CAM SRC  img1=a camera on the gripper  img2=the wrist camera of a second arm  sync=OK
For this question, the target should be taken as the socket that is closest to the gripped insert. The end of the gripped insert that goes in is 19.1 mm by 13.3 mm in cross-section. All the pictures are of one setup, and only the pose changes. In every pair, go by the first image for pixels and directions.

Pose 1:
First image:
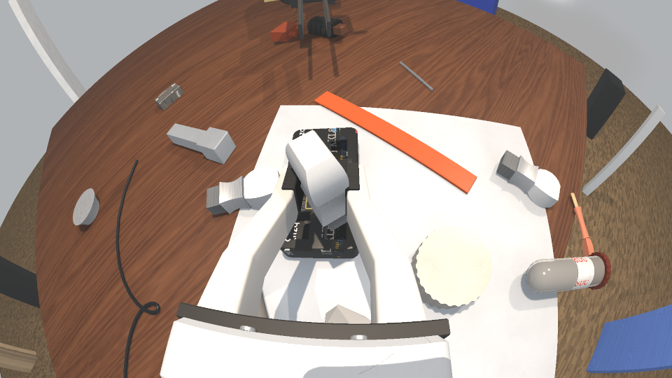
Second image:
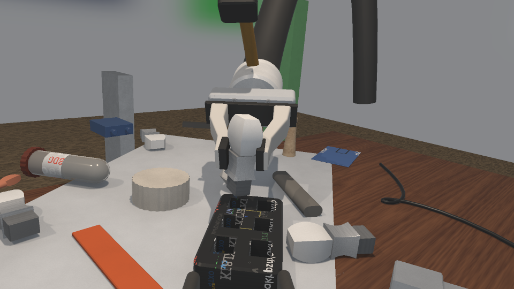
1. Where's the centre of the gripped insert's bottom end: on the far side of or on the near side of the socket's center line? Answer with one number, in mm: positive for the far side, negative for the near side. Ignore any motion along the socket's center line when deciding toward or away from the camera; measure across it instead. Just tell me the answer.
2.2
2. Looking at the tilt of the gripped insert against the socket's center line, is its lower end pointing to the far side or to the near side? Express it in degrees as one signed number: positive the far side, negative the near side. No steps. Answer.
-1
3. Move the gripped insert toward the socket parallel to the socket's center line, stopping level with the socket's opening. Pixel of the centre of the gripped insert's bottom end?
(334, 221)
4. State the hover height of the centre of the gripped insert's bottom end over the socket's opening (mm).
11.5 mm

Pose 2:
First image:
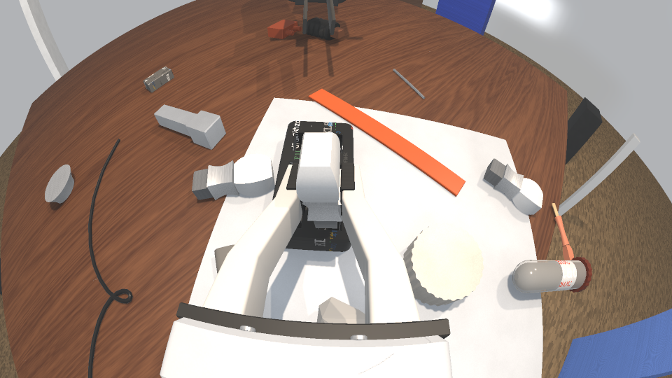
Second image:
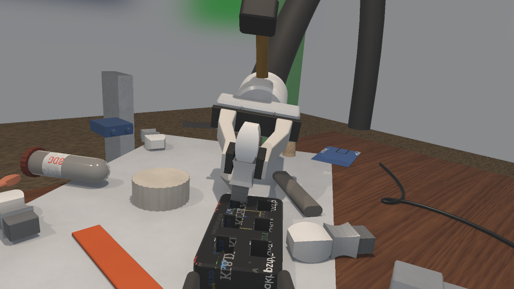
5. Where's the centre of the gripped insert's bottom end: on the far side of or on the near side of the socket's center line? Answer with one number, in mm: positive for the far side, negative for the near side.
-1.9
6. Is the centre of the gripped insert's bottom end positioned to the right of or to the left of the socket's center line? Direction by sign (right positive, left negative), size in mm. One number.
-1.6
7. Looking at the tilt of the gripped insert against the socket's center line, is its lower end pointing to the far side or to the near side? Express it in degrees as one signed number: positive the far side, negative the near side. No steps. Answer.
3
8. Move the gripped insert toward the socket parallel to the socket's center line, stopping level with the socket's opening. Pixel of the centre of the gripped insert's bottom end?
(327, 217)
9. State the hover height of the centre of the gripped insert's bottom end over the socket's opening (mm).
4.3 mm

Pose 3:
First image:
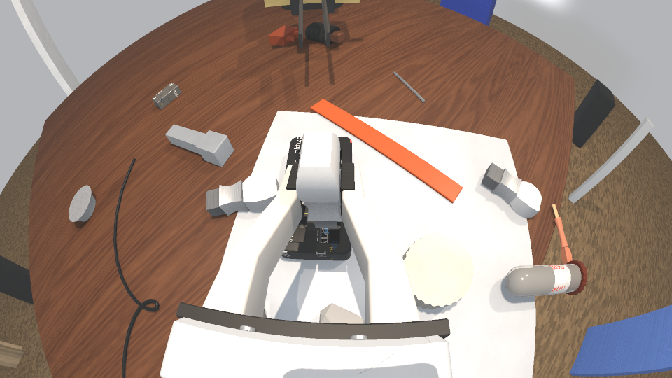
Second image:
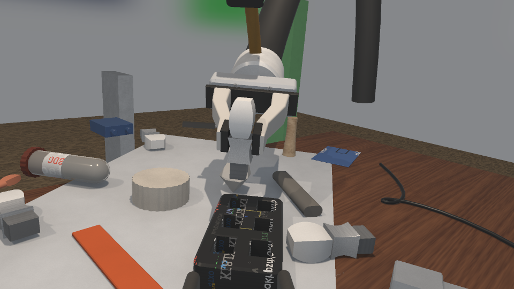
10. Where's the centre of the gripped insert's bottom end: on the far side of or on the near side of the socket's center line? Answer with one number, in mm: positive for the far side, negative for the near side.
0.3
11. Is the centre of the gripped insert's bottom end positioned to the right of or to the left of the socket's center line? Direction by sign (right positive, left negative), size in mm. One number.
-0.1
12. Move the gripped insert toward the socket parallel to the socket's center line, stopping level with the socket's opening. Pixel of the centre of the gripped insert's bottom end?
(329, 229)
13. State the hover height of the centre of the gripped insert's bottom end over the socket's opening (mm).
24.9 mm

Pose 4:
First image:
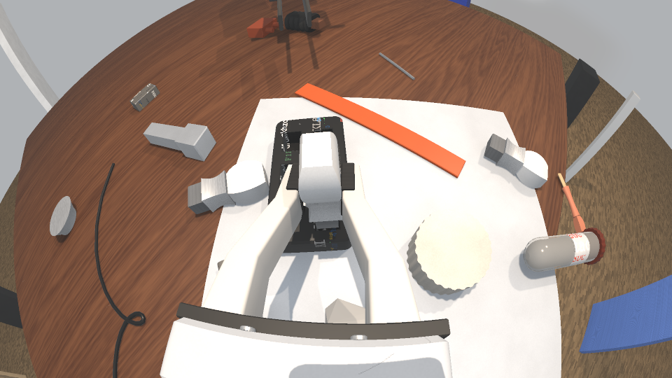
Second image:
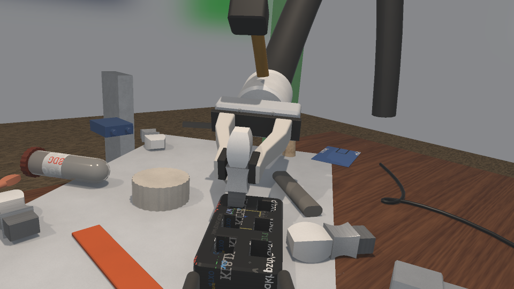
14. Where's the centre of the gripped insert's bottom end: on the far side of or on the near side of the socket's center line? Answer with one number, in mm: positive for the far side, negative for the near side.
-0.1
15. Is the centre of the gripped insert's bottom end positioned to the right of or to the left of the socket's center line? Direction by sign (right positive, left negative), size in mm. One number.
0.2
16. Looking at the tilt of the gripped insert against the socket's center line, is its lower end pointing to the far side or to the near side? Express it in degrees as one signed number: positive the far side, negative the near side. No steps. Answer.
0
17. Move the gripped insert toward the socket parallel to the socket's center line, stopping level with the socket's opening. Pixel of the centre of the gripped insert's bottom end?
(327, 214)
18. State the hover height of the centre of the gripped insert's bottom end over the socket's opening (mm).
0.2 mm
